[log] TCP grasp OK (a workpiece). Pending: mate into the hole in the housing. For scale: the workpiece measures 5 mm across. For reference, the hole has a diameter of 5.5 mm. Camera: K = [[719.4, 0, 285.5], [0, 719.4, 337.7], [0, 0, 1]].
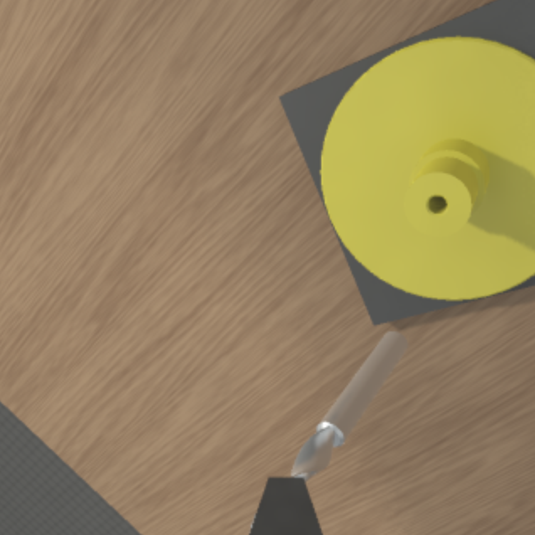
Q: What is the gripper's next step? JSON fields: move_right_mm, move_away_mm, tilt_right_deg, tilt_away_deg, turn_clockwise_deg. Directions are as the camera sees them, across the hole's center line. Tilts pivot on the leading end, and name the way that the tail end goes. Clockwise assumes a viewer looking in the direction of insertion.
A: {"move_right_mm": -4.8, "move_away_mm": 2.9, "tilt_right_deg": 7, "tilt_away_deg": -9, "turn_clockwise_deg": 0}

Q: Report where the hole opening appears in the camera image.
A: (437, 205)

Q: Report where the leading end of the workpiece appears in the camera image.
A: (396, 341)

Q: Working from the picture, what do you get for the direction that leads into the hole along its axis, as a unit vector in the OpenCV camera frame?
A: [0.33, -0.46, 0.82]

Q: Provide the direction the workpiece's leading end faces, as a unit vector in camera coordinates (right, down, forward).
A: [0.48, -0.52, 0.70]

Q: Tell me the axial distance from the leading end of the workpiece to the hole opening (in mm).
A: 84.7 mm

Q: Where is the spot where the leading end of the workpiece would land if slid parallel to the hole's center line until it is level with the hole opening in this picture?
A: (456, 203)

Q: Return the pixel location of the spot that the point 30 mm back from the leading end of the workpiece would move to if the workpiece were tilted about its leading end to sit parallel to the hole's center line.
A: (357, 430)

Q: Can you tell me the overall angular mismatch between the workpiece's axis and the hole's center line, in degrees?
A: 11°
